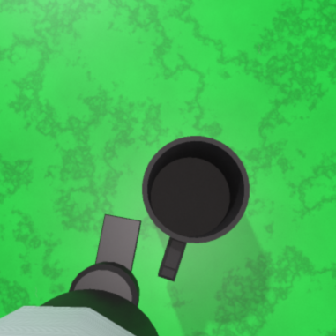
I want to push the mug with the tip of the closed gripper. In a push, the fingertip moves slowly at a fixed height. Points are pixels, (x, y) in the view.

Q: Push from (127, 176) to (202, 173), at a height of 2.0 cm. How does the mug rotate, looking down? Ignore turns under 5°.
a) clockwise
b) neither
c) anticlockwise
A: a
